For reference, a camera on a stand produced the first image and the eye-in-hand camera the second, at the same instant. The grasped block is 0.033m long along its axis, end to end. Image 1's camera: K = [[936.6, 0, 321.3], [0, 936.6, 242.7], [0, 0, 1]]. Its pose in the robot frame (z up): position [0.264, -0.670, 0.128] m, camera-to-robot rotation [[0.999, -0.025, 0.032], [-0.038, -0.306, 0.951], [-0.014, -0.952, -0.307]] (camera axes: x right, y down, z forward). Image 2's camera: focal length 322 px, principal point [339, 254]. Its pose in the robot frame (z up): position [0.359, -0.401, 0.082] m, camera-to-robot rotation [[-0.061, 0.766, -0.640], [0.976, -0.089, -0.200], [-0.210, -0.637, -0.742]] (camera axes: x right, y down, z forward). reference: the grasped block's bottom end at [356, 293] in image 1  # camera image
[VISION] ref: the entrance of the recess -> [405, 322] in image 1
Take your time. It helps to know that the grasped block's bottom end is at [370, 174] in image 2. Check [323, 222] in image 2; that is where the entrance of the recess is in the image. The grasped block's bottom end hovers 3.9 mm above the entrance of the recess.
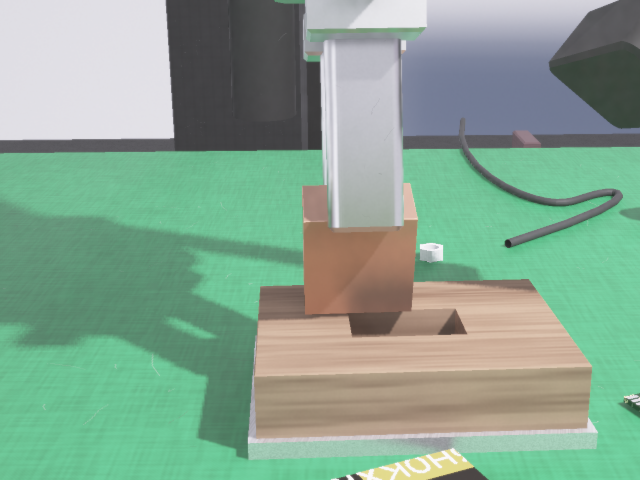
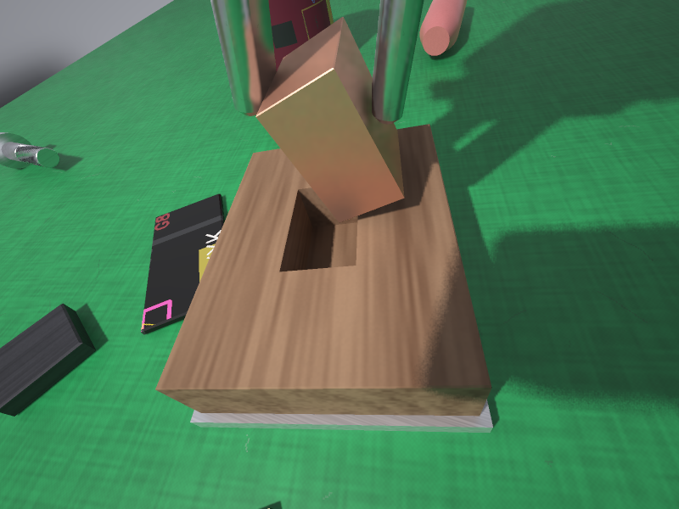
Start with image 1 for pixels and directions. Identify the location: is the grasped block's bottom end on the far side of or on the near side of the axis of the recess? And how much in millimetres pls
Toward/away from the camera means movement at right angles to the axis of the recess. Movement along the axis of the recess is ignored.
12.3 mm to the far side
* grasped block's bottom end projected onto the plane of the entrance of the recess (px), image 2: [372, 185]
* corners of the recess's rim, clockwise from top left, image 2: [298, 189], [359, 181], [356, 265], [279, 271]
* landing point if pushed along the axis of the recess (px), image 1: [356, 306]
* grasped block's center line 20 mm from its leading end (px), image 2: [334, 113]
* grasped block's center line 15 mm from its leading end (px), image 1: [357, 253]
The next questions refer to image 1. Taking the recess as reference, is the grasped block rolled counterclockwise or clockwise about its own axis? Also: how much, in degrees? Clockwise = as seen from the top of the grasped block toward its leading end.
0.0°
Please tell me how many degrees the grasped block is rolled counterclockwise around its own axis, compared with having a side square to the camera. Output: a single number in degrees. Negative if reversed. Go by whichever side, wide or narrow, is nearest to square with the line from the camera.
+4.9
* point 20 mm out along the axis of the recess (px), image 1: [406, 256]
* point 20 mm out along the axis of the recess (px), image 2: [301, 160]
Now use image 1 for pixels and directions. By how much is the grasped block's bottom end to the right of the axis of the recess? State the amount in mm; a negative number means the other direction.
-14.5
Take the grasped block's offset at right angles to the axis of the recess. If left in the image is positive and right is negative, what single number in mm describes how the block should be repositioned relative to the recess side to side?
-14.5 mm
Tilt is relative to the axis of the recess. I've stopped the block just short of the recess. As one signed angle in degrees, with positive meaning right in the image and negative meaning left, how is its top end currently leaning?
1.7°
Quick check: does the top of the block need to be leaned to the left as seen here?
Yes.
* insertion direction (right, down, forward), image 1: [0.01, 0.95, 0.31]
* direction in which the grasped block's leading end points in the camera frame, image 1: [0.00, 0.81, 0.59]
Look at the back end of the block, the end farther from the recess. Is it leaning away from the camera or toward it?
Toward it
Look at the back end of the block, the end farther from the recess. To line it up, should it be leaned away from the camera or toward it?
Away
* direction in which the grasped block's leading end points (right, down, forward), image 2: [0.51, 0.58, 0.64]
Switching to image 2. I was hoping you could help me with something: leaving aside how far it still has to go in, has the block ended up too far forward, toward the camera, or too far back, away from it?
back
